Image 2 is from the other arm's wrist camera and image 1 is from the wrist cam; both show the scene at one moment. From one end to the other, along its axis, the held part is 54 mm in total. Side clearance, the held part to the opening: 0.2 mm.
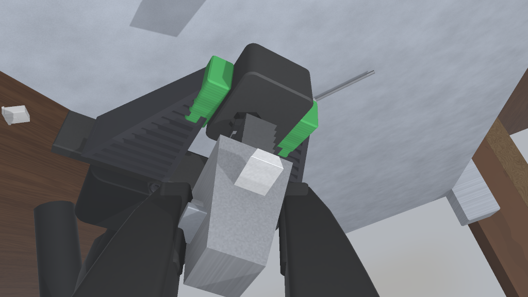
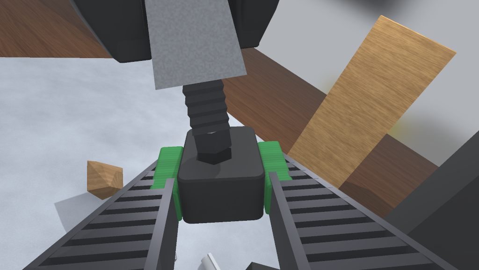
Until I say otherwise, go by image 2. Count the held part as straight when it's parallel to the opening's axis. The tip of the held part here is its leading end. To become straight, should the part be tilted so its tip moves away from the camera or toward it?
It should be tilted so its tip moves away from the camera.
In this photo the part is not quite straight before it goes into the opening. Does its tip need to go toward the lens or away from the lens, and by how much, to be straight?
Away from the lens, 4°
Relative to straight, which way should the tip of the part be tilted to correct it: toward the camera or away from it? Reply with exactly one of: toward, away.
away
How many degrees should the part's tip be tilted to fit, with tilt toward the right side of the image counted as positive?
-6°
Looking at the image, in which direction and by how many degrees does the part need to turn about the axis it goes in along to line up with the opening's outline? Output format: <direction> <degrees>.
clockwise 6
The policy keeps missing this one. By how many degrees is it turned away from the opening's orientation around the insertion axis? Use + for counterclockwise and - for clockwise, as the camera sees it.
6°
